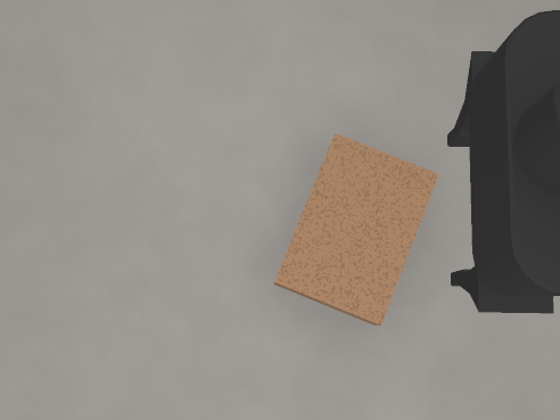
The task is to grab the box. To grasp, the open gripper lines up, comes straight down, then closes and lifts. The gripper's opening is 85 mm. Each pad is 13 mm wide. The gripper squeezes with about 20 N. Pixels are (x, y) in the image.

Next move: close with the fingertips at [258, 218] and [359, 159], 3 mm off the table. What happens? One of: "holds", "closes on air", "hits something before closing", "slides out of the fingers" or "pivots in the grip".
hits something before closing
